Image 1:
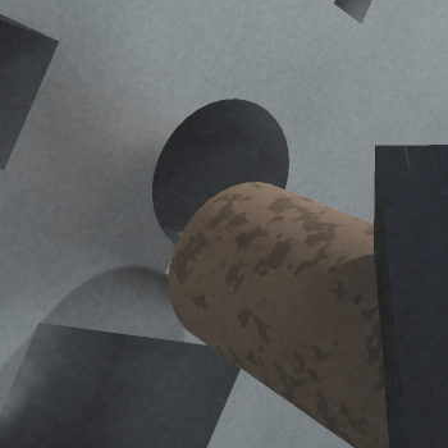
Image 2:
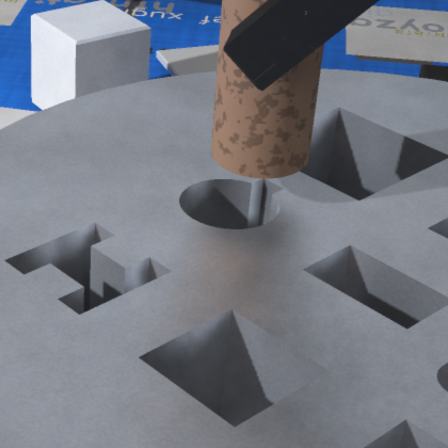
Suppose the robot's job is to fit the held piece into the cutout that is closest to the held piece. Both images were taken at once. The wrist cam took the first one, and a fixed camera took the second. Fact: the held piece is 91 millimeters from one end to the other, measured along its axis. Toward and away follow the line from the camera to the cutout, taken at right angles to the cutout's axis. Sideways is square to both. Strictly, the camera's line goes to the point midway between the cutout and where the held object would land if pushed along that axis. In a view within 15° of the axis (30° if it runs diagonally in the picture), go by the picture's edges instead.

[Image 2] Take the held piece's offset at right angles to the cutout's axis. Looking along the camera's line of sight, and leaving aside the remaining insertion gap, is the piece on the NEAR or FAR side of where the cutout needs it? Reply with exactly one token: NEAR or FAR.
FAR
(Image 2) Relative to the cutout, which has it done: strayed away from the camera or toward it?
away
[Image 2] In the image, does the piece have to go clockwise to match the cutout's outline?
Yes.
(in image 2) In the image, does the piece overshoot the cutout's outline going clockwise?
No.
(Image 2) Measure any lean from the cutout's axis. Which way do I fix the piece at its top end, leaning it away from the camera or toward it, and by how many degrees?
Away from the camera, 3°
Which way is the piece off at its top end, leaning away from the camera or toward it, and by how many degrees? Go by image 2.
Toward the camera, 3°
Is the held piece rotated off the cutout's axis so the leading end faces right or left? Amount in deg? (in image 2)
Right, 1°
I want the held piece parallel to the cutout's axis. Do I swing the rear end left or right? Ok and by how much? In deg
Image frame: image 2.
Right, 1°
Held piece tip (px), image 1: (243, 263)
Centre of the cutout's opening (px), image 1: (225, 179)
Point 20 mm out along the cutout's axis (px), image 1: (305, 217)
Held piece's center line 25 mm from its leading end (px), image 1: (357, 323)
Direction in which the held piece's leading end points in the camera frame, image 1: [-0.70, -0.25, 0.67]
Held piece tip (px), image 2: (259, 153)
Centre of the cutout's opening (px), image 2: (229, 203)
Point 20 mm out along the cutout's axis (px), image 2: (236, 135)
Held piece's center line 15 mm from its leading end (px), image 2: (264, 102)
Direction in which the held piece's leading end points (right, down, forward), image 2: [0.01, 0.81, 0.59]
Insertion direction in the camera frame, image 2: [-0.01, 0.83, 0.56]
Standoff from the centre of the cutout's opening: 11.3 mm
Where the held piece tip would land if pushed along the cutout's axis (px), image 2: (255, 190)
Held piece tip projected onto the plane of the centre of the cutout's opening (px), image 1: (202, 238)
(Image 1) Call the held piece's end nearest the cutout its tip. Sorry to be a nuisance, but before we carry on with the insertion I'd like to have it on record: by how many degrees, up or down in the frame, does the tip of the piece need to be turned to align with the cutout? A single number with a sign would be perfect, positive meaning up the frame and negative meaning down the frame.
+2°
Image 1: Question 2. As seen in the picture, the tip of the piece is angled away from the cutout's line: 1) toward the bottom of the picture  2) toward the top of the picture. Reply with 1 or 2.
1
